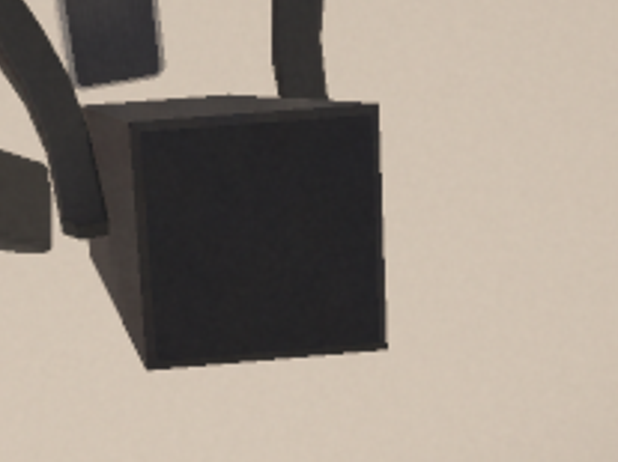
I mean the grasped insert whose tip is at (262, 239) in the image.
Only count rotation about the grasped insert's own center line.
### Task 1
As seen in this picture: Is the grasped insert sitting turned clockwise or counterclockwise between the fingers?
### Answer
clockwise

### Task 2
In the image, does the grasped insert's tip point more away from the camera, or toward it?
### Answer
toward
